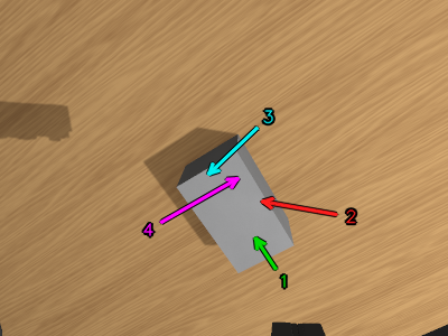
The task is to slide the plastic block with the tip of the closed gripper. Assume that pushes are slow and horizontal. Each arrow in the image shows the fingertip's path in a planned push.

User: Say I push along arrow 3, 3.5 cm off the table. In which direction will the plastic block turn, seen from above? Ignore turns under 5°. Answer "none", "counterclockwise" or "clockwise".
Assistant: counterclockwise
